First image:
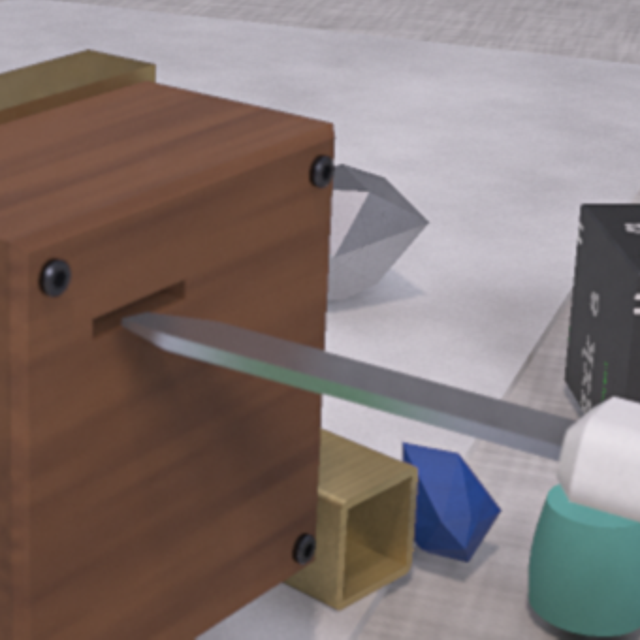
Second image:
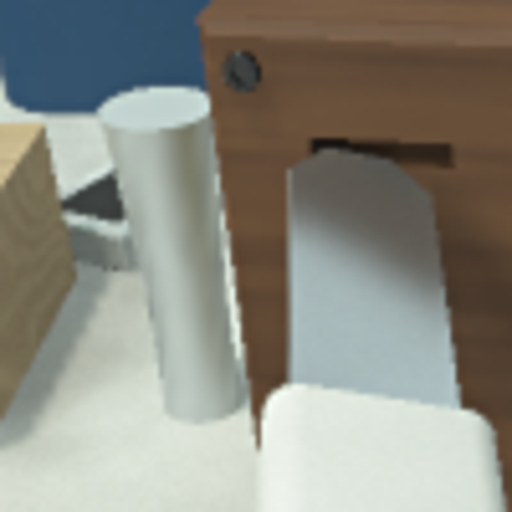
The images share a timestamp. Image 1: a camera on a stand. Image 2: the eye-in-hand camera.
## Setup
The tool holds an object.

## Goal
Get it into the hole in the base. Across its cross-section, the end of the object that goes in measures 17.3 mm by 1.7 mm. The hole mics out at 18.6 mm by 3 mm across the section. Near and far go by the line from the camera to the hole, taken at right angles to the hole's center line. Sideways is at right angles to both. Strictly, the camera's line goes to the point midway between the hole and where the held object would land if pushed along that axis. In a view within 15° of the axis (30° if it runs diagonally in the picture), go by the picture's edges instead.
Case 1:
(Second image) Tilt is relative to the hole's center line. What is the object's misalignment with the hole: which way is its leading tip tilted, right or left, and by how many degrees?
Left, 15.2 degrees

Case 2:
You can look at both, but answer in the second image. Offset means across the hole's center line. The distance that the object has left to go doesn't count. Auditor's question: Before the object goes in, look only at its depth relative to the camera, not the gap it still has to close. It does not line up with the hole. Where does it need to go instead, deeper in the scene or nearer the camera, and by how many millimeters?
Nearer the camera, 1.5 mm

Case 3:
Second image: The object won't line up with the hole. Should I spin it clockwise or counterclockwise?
Spin it 15.6° counterclockwise.

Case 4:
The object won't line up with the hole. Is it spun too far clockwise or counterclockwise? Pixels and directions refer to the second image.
It's spun 15.6° too far clockwise.

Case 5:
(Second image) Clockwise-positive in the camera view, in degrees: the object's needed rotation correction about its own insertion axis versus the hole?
-15.6°

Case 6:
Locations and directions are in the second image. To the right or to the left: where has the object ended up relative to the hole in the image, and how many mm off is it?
To the left, 2.2 mm

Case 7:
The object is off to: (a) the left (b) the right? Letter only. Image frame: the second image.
a
